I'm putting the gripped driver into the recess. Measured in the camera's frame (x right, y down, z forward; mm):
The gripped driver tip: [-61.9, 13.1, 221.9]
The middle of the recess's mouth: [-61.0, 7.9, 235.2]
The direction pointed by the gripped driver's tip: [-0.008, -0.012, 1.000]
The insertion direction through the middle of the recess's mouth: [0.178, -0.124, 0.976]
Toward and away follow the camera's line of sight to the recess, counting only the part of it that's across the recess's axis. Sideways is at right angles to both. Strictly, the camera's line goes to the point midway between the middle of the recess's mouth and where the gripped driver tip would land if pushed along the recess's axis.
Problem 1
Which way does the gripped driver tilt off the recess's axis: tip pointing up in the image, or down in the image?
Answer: down
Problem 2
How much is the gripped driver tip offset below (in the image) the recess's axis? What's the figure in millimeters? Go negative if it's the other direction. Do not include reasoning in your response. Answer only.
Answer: 4
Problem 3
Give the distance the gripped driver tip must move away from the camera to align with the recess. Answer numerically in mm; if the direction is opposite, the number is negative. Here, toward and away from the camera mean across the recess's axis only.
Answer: 0
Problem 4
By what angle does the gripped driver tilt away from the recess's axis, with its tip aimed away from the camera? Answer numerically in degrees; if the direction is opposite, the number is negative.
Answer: 12.3
